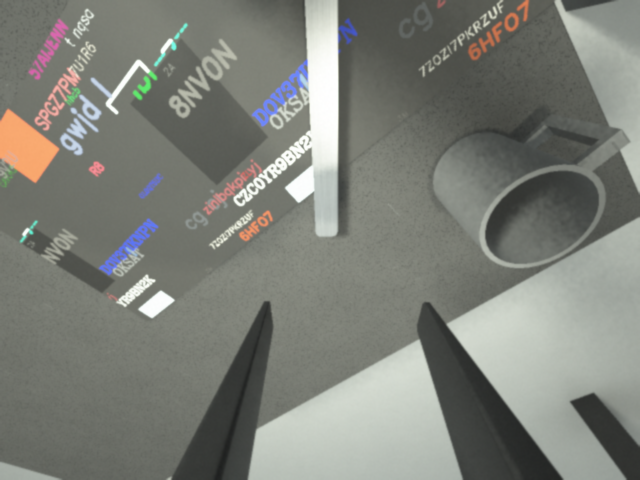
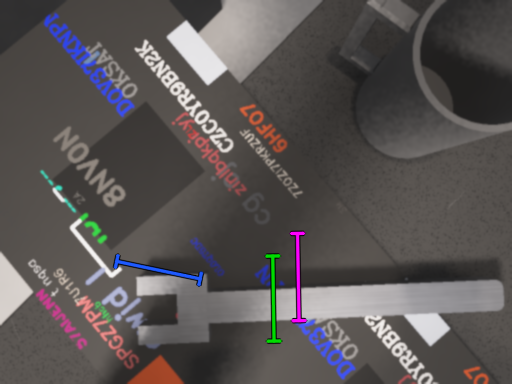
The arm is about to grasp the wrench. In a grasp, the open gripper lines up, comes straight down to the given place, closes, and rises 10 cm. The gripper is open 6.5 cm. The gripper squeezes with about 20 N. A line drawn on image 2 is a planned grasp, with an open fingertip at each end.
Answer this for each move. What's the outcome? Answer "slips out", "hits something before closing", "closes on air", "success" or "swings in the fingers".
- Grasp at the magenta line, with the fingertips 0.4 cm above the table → success
